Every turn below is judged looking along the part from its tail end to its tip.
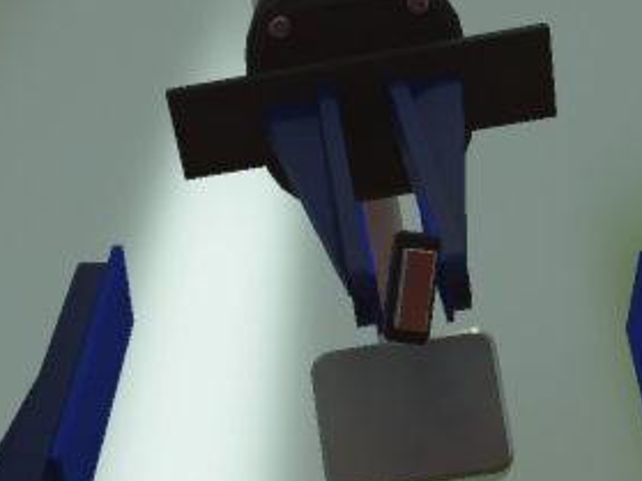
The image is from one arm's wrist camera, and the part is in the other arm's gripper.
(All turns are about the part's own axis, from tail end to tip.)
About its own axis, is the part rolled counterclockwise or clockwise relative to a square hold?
counterclockwise
